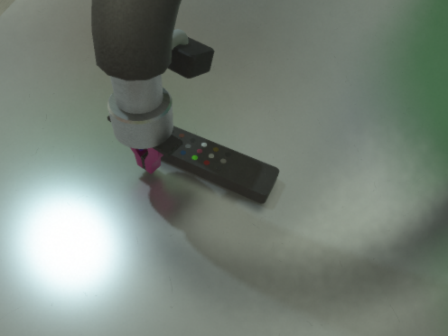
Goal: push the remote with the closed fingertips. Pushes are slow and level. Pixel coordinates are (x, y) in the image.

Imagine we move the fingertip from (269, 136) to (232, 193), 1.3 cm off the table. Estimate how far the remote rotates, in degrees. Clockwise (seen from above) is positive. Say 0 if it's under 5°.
38
